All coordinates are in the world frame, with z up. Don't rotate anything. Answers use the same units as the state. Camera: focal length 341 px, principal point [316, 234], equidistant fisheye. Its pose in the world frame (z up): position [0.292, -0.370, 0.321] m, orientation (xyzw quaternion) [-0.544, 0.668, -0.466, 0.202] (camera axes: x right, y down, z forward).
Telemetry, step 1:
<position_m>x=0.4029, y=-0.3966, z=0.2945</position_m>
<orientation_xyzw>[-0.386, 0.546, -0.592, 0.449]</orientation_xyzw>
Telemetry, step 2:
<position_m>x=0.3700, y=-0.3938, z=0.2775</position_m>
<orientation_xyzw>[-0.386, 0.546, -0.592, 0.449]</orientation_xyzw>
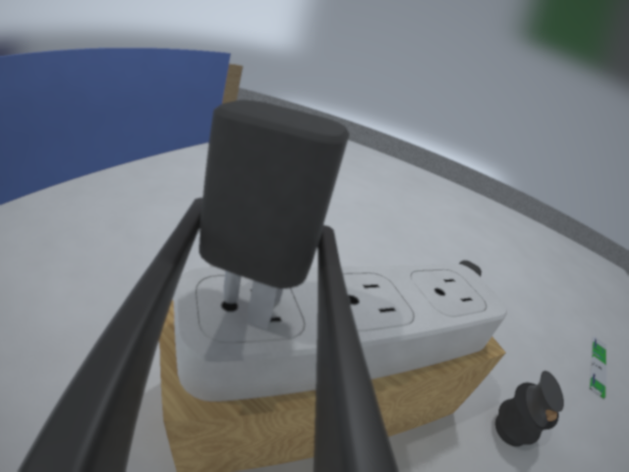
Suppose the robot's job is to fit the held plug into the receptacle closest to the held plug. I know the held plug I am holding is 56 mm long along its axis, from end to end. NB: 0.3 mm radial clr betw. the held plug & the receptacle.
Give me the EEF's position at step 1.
x=0.4029, y=-0.3966, z=0.2945
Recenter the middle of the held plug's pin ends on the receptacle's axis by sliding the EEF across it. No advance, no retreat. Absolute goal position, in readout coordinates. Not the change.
x=0.3702, y=-0.3940, z=0.2775
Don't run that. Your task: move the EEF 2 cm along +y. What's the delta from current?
x=0.0000, y=0.0200, z=0.0000
